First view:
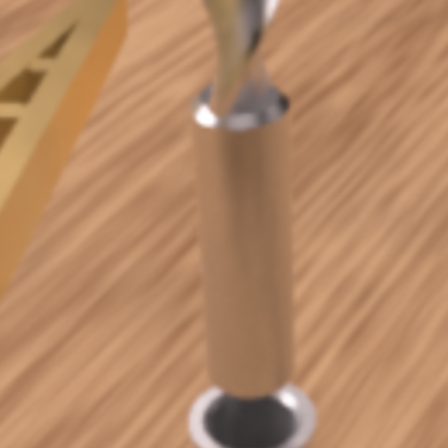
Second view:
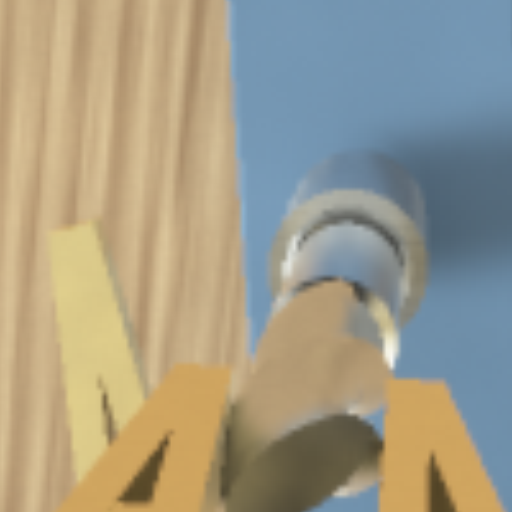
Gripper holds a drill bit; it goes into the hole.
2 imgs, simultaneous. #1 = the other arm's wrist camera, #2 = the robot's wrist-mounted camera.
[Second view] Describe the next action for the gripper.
It's lined up and straight, so slide it straight in.
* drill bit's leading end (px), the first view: (251, 375)
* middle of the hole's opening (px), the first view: (252, 418)
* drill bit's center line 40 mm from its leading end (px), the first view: (238, 72)
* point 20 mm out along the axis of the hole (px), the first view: (247, 283)
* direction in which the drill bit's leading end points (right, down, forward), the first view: [0.00, 0.86, 0.51]
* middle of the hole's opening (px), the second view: (348, 270)
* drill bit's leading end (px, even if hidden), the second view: (346, 279)
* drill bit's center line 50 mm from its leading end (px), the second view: (322, 374)
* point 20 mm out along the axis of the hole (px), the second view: (341, 302)
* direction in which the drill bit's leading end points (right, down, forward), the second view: [0.05, -0.30, 0.95]
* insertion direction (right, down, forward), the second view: [0.04, -0.30, 0.95]
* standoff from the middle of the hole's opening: 6.6 mm
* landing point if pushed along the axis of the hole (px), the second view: (348, 269)
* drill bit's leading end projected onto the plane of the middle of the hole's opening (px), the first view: (253, 417)
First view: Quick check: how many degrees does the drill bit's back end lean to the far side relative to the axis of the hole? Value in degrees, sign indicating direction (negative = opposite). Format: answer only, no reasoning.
0
